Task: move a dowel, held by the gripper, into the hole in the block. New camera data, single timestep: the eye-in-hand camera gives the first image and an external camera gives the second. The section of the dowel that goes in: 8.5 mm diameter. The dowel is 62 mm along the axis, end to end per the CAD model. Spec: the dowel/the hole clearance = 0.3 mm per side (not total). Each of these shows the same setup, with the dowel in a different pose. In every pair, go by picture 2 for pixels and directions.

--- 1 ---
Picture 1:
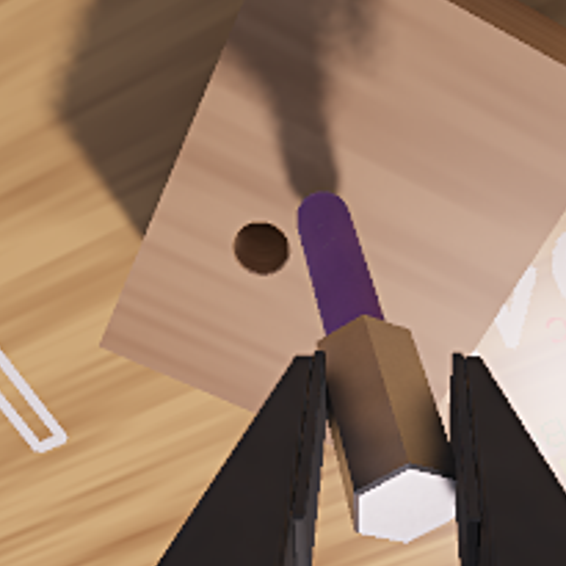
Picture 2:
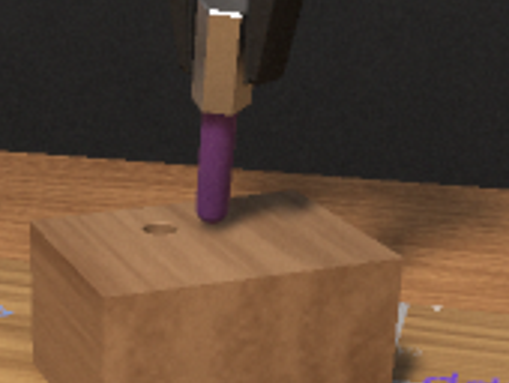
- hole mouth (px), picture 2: [160, 228]
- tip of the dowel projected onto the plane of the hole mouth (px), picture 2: [210, 228]
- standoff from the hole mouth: 2.3 mm

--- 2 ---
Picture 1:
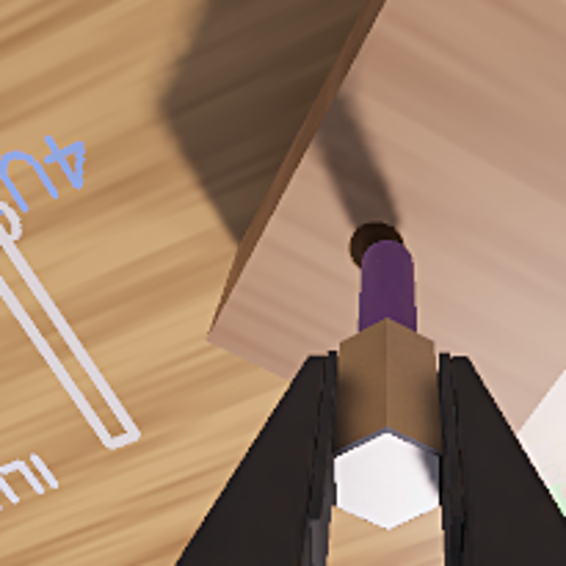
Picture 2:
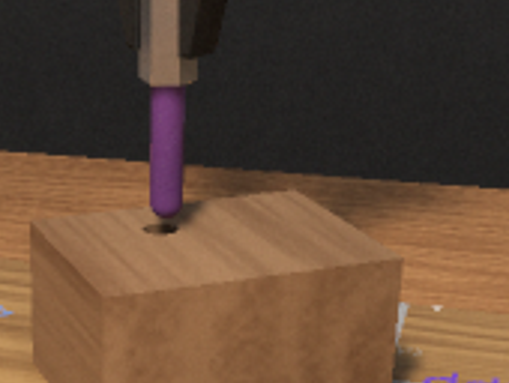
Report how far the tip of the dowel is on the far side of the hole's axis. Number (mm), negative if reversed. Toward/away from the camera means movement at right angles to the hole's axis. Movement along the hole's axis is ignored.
-1.1
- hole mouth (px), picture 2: [160, 228]
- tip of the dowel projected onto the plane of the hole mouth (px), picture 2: [165, 229]
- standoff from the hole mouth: 3.4 mm

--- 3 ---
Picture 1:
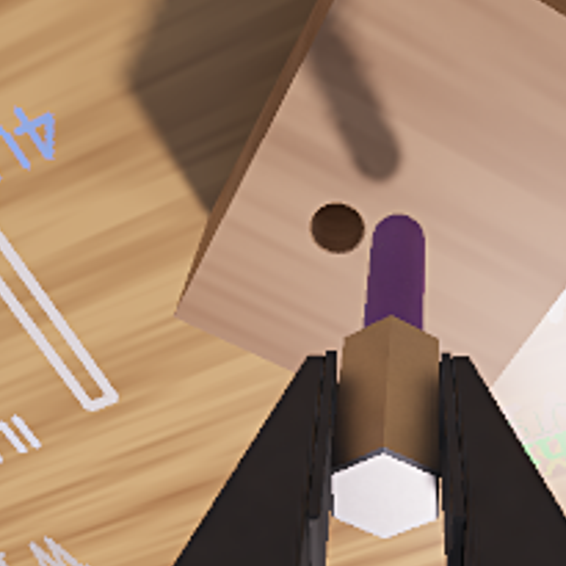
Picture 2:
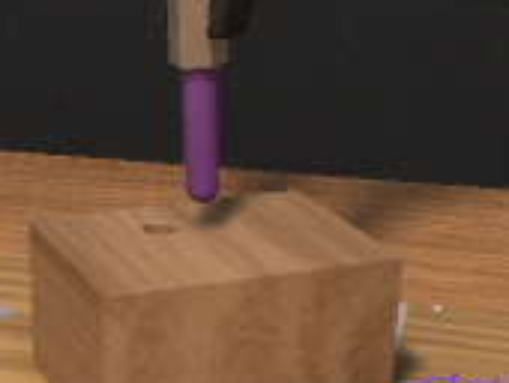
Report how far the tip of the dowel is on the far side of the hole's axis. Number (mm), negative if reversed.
-3.2
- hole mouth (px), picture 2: [160, 228]
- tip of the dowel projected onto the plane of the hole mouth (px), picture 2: [201, 233]
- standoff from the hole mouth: 8.4 mm
